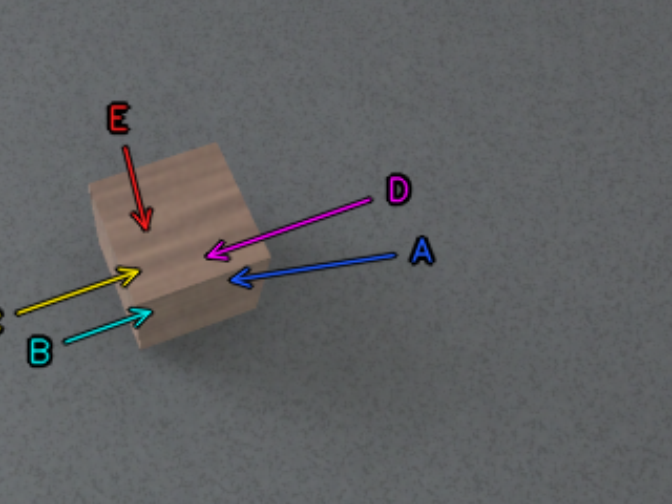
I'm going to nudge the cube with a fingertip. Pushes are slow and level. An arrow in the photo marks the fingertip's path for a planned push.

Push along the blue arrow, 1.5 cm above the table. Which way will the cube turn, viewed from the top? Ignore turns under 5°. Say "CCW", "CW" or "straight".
CW
